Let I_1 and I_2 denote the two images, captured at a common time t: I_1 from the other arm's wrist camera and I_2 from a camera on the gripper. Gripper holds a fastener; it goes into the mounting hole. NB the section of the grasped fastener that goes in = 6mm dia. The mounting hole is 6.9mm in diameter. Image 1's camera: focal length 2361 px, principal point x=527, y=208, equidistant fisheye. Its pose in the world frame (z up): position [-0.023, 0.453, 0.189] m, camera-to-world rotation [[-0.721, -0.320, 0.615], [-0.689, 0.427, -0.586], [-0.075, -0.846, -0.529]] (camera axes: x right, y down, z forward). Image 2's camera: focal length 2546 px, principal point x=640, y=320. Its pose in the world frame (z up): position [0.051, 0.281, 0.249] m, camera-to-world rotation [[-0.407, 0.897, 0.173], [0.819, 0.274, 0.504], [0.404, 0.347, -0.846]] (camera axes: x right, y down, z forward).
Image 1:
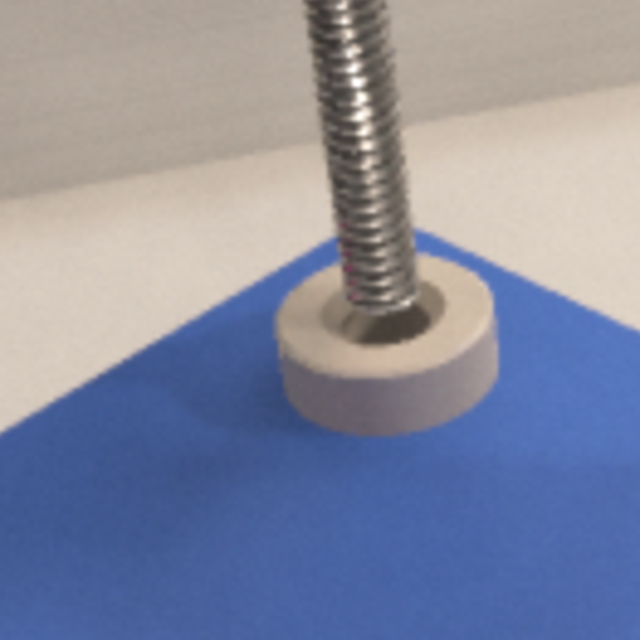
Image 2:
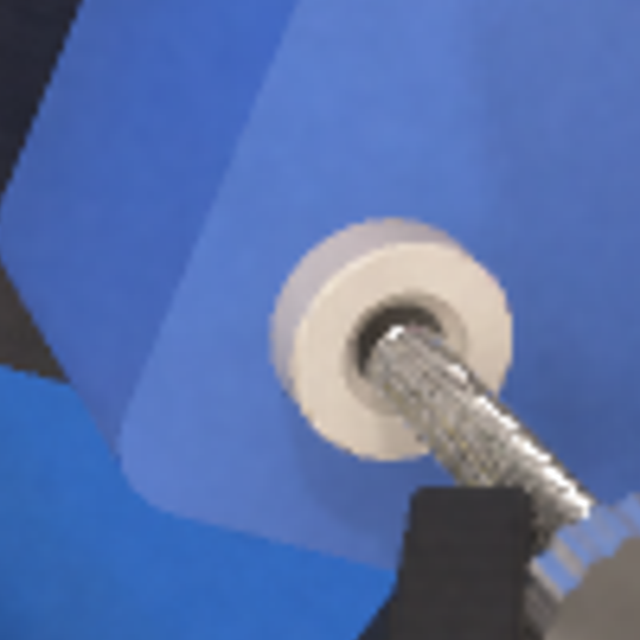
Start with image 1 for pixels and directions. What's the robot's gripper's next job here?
It's lined up and straight, so guide it straight in.
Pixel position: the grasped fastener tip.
x=382, y=295
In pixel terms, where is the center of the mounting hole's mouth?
x=383, y=309
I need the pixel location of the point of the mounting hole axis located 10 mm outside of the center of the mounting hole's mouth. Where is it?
x=368, y=198
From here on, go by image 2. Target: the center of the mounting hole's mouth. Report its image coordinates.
x=406, y=354
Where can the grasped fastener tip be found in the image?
x=406, y=361
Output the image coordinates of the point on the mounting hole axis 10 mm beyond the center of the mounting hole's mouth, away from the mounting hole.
x=454, y=407
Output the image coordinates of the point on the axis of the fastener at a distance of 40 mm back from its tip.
x=633, y=611
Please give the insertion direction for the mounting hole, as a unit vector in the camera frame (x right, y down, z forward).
[-0.40, -0.35, 0.85]
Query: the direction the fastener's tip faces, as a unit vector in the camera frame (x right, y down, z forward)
[-0.40, -0.35, 0.85]
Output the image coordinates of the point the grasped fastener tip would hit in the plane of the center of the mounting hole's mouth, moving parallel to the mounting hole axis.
x=401, y=355
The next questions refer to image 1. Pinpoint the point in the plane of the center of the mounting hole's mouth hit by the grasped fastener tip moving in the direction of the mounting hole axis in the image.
x=384, y=307
